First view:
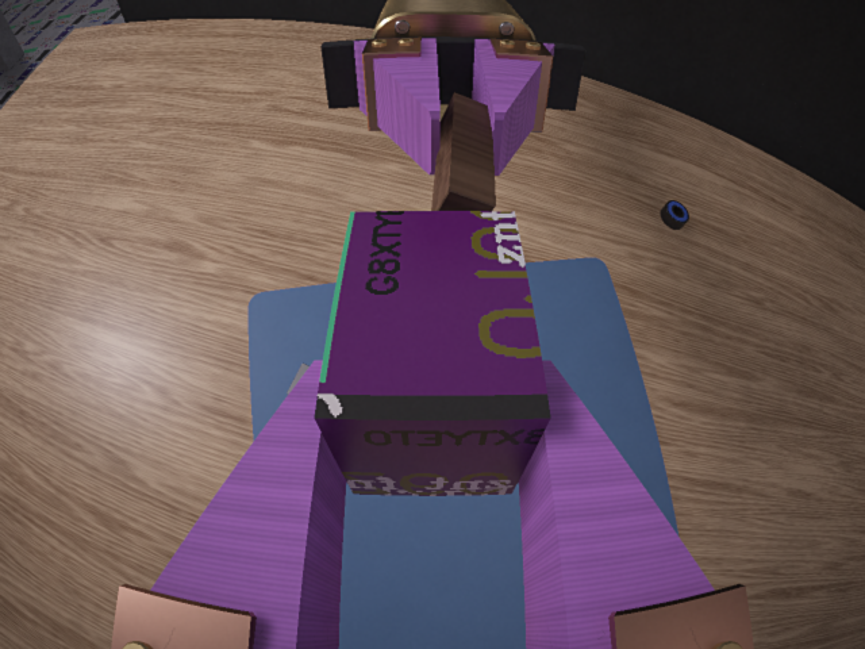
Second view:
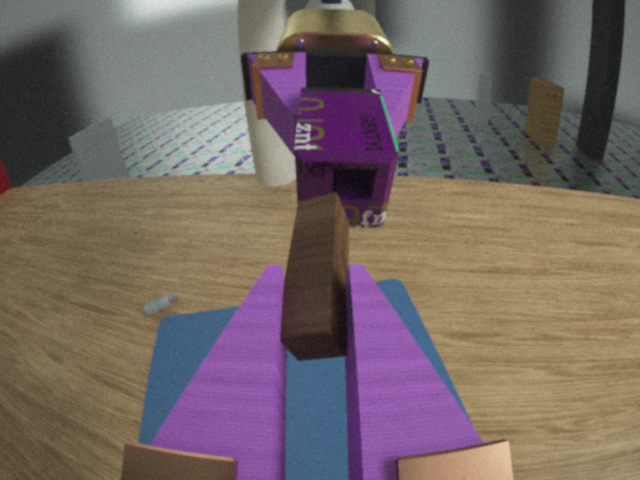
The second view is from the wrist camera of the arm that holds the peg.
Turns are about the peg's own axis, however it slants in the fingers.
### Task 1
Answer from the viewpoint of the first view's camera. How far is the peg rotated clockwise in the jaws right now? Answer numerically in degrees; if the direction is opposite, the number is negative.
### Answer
+21

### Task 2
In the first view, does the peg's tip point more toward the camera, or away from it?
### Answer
toward

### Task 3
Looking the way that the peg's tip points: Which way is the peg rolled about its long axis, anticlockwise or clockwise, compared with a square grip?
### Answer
anticlockwise

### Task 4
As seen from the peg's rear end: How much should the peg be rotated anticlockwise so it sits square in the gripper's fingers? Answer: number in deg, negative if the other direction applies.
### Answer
-21
